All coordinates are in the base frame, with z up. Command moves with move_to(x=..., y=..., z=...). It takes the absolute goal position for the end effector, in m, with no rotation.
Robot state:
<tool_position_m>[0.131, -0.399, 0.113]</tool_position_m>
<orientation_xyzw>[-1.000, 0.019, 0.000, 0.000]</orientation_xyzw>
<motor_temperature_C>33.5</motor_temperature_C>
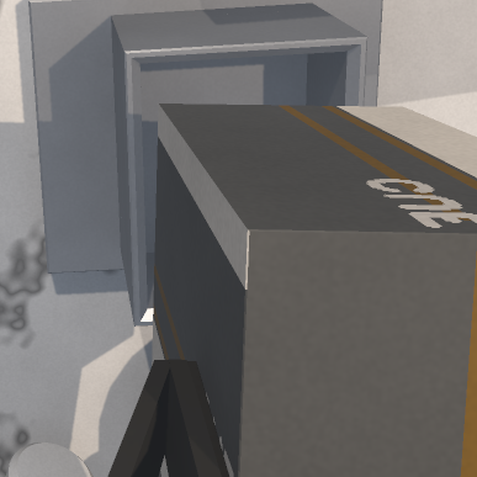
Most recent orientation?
[-1.000, 0.019, 0.000, 0.000]

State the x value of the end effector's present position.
0.131 m

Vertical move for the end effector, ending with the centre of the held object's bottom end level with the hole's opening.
move_to(x=0.131, y=-0.399, z=0.081)
